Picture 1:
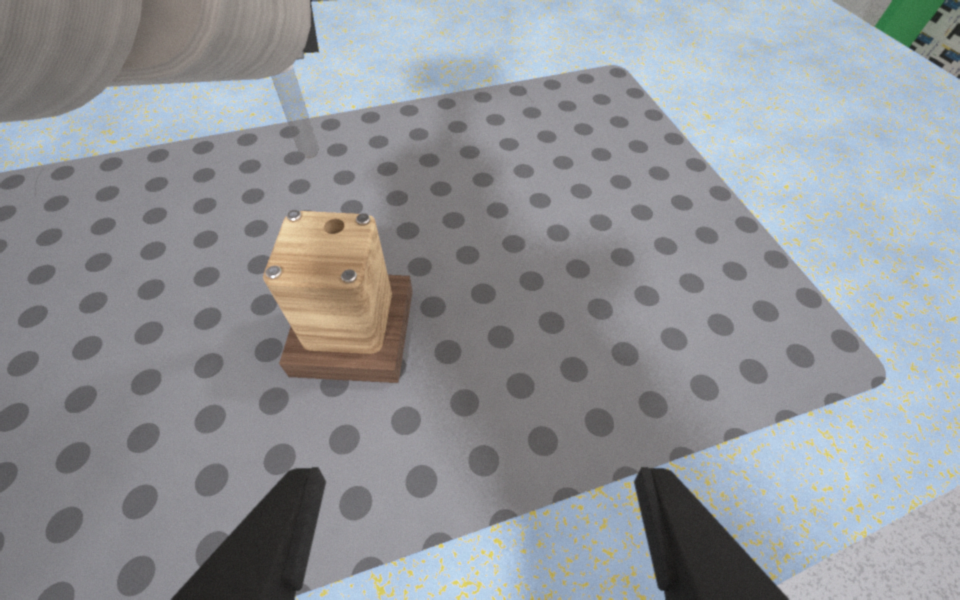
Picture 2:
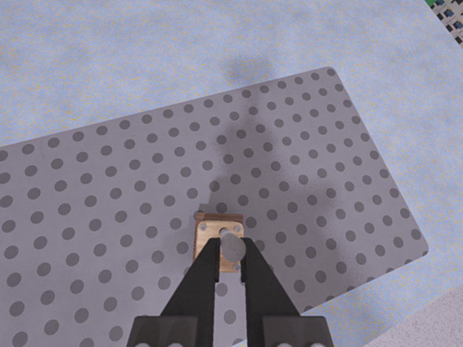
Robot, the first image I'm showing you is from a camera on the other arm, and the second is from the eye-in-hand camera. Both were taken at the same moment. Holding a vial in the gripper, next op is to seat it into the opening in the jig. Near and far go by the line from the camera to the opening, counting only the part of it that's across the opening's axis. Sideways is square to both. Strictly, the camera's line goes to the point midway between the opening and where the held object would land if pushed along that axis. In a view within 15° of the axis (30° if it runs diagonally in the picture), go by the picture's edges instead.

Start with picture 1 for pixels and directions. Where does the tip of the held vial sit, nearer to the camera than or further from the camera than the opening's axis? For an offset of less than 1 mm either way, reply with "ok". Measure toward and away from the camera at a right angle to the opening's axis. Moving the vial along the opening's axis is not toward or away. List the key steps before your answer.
Leading end at (310, 156), opening at (334, 226)
Gap along the axis ≈ 39.3 mm
Pushed straight in, it lands at (333, 222)
Its miss has a component of 4.4 px further from the camera
Scale that way ≈ 1.53 px/mm
Offset = 4.4 / 1.53 = 2.9 mm
Answer: further
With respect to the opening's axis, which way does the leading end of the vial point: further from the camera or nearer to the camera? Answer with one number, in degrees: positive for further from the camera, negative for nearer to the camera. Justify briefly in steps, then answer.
If it were straight, the vial would be seen about 52° from end-on
It's seen about 54° from end-on
Its rear end leans 54 - 52 = 2° further from the camera, so its leading end points nearer to the camera
Answer: -2
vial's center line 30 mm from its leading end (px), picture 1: (287, 87)
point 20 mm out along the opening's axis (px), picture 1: (323, 195)
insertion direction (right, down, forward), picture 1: [-0.02, 0.56, 0.83]
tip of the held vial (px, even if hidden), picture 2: (225, 233)
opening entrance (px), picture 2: (224, 232)
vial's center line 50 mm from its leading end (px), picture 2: (229, 241)
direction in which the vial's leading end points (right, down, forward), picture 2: [-0.06, 0.25, 0.97]
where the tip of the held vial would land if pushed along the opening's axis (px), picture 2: (223, 229)
